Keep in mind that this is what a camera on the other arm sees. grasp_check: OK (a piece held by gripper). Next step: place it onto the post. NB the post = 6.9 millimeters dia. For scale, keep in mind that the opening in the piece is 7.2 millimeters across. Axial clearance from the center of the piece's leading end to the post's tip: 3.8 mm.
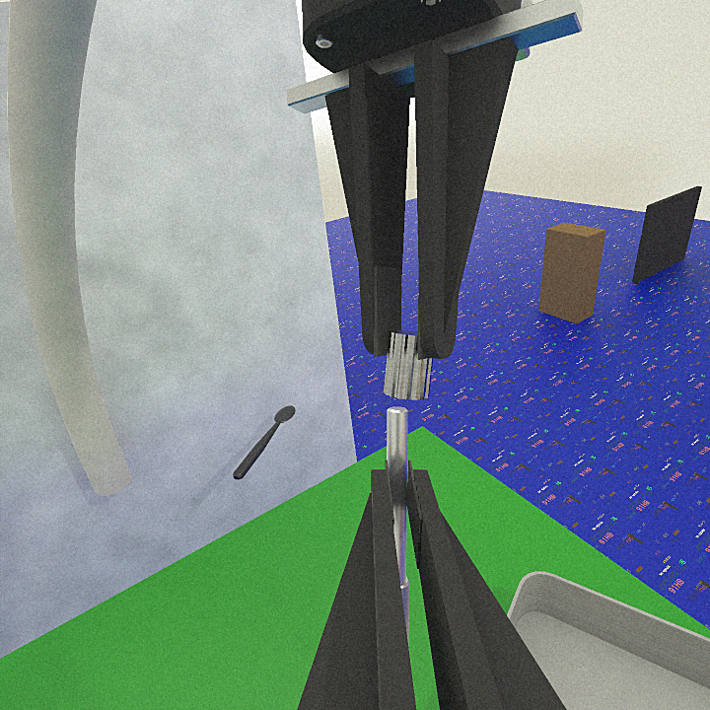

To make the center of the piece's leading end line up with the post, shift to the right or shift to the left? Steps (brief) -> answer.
Leading end at (406, 394), post at (397, 408)
Gap along the axis ≈ 3.8 mm
Pushed straight on, it lands at (406, 405)
Its miss has a component of 8.6 px to the right
Scale that way ≈ 3.02 px/mm
Offset = 8.6 / 3.02 = 2.8 mm
Answer: left
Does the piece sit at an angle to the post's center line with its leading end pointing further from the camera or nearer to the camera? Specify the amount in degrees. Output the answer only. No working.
3° further
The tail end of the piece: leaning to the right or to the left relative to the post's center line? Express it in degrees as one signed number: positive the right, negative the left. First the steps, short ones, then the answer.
Leading end at (406, 394)
20 mm back along its center line: (412, 335)
If it were straight, that would be at (406, 335)
The difference has a component of 5.2 px to the right
At about 3.04 px/mm, that's 5.2 / 3.04 = 1.7 mm
Its tail end leans asin(1.7 / 20) = 5° that way, so its leading end points to the left
Answer: 5
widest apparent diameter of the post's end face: 17 px
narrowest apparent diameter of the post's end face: 3 px
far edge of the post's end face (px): (397, 406)
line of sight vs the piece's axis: 77°
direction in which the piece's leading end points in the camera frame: [-0.08, 0.99, 0.15]
